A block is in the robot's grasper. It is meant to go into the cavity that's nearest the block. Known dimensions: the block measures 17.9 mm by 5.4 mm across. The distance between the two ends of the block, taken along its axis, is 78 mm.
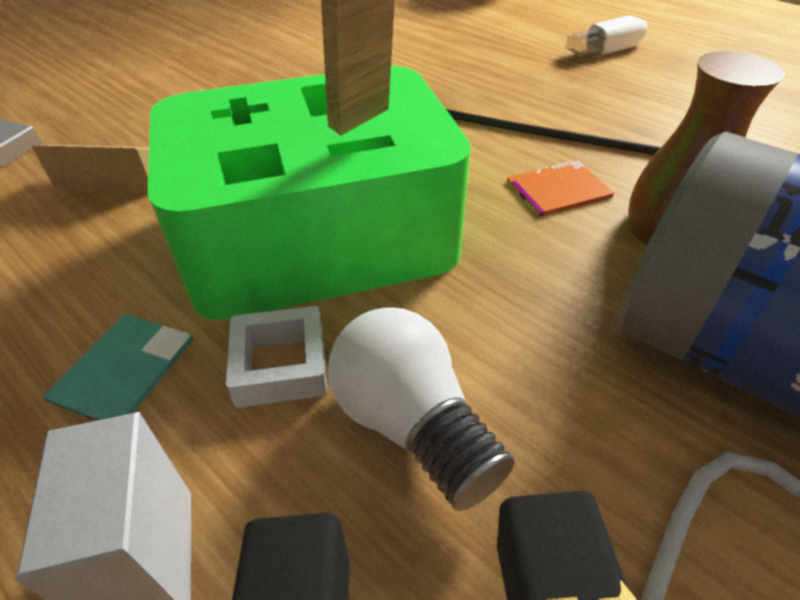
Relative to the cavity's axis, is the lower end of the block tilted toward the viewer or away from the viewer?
away
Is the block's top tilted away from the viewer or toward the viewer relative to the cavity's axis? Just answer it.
toward
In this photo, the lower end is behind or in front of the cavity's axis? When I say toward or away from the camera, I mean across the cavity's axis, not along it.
behind
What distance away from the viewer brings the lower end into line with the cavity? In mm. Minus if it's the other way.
-2
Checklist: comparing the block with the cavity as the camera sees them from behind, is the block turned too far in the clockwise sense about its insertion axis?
No
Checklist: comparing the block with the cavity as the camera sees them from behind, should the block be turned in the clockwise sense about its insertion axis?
Yes
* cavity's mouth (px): [361, 145]
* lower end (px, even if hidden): [358, 119]
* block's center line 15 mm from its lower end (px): [358, 70]
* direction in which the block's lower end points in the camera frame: [-0.06, 0.58, 0.81]
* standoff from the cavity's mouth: 7 mm
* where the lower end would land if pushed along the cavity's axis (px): [360, 142]
